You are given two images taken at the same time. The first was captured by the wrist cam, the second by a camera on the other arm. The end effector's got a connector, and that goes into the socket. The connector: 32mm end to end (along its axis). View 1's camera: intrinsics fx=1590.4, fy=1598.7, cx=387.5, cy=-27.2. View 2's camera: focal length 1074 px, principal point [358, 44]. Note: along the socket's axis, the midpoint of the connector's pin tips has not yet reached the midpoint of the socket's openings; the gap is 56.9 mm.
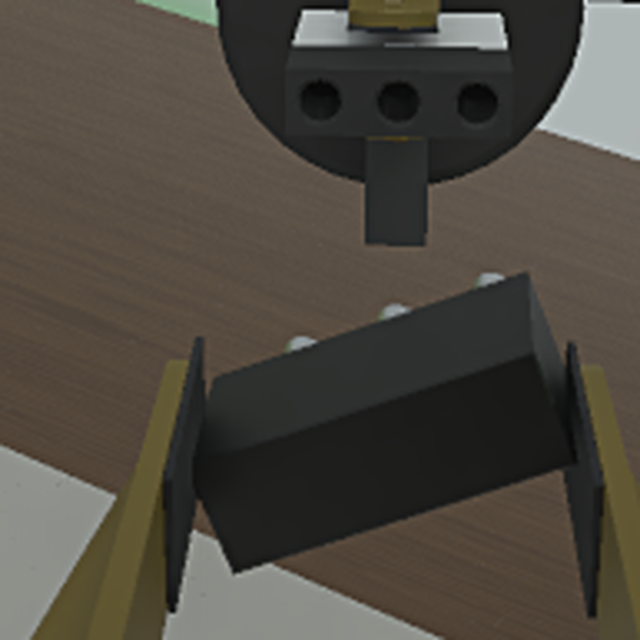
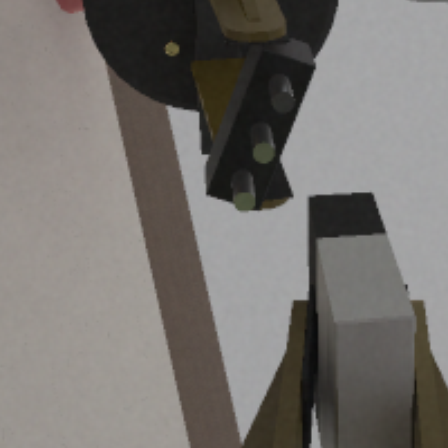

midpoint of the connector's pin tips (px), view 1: [396, 323]
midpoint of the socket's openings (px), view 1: [398, 103]
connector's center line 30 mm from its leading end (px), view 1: [381, 452]
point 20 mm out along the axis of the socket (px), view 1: [396, 146]
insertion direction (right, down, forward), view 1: [0.02, -0.21, 0.98]
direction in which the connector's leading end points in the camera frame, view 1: [0.05, -0.22, 0.97]
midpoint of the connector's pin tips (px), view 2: [263, 152]
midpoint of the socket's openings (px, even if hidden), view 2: [340, 288]
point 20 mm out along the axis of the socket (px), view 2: [327, 232]
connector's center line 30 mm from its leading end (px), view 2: [256, 107]
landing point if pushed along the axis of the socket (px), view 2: [282, 289]
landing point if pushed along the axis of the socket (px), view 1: [401, 163]
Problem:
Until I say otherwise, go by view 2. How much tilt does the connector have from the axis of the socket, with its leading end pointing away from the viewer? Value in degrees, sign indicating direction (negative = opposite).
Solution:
-1.9
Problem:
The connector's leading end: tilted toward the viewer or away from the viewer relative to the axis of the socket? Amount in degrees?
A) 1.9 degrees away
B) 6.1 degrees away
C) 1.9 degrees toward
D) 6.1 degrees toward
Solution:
C
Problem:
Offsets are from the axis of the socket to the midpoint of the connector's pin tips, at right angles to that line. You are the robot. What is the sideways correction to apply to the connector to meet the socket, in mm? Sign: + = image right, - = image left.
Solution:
+9.4 mm
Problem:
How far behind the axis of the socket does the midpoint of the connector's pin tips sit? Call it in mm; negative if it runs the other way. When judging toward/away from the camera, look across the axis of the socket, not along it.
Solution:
-2.0
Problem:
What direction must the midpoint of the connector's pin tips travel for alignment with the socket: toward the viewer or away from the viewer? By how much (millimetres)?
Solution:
away, 2.0 mm
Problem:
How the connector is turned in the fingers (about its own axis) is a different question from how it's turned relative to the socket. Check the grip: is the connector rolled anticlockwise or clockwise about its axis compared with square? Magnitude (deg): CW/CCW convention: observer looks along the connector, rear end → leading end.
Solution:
anticlockwise, 21.9 degrees
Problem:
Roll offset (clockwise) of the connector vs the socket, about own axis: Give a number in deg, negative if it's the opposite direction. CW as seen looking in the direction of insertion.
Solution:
-21.9
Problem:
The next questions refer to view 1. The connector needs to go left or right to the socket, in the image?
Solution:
Left
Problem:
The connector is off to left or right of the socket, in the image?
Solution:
Right
